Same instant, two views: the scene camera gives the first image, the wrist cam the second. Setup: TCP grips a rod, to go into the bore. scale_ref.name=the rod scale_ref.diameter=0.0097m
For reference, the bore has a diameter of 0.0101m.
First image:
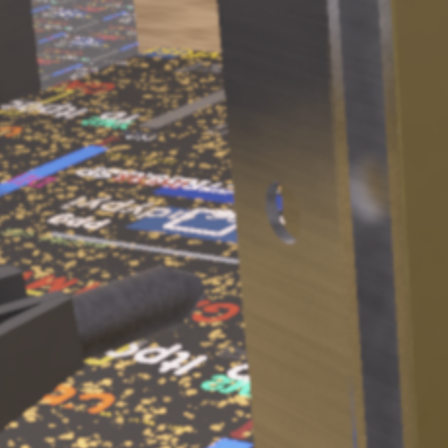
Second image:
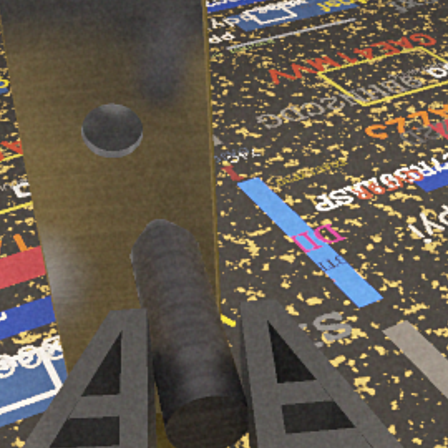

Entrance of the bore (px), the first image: [283, 212]
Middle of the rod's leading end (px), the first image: [197, 286]
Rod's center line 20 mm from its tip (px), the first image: [90, 324]
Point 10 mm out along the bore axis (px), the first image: [229, 226]
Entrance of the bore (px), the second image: [112, 131]
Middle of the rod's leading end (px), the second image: [158, 229]
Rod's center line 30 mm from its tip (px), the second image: [195, 374]
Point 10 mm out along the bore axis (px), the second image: [109, 163]
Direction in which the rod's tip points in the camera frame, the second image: [-0.17, -0.57, 0.80]
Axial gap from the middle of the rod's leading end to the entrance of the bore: 21 mm
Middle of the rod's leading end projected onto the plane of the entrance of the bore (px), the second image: [157, 156]
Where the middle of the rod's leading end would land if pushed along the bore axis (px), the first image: [309, 254]

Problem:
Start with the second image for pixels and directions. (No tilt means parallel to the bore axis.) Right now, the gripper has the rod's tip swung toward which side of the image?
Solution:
Left

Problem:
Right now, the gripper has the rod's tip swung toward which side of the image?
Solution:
Left

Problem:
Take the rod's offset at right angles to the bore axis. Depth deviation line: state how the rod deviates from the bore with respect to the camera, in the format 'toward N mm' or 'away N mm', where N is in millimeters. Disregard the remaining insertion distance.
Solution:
away 5 mm

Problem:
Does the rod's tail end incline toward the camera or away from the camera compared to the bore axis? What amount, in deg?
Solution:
Toward, 1°

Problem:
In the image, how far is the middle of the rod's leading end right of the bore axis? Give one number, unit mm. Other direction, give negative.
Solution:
7

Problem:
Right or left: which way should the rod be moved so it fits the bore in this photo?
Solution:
left
